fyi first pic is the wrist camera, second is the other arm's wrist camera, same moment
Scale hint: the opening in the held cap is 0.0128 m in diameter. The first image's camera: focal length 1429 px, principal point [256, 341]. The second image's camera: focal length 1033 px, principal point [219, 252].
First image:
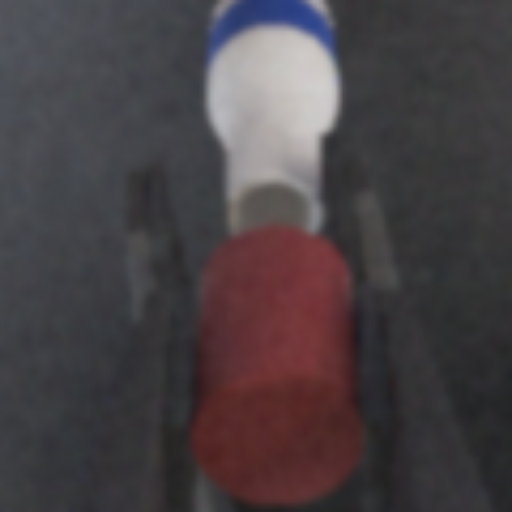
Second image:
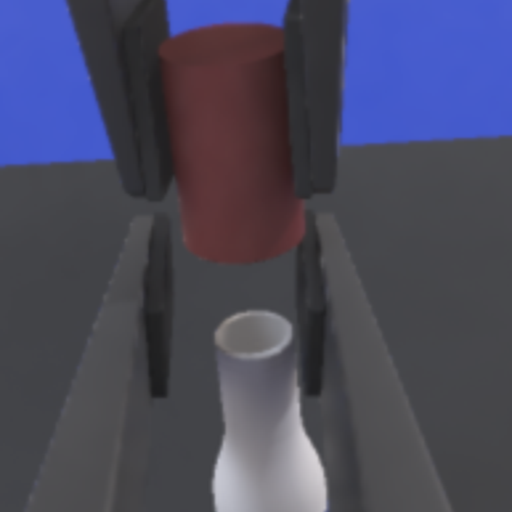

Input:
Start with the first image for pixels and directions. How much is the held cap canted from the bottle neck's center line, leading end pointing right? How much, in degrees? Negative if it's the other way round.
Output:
0
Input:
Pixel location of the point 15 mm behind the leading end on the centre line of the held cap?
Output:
[276, 362]
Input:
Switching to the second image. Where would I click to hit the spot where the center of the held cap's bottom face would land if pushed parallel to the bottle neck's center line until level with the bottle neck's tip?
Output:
[254, 330]
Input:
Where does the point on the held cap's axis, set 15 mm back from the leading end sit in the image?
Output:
[234, 138]
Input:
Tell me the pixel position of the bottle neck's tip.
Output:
[253, 333]
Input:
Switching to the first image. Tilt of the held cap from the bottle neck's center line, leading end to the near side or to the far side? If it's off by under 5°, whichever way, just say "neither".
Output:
neither
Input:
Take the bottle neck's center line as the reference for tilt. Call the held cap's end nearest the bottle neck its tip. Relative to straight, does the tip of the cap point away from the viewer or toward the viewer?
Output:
away
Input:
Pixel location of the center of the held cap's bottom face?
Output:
[275, 287]
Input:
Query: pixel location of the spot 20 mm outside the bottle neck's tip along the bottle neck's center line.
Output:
[276, 307]
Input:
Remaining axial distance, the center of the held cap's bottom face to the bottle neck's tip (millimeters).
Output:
17.1 mm
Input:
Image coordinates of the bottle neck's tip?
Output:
[274, 215]
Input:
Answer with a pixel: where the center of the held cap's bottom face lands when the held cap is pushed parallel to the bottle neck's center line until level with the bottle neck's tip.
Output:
[274, 209]
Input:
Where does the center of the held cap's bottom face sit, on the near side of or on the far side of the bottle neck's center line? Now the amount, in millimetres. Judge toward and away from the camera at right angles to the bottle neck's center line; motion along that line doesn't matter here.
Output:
0.8 mm to the near side
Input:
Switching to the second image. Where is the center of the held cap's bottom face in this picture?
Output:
[244, 234]
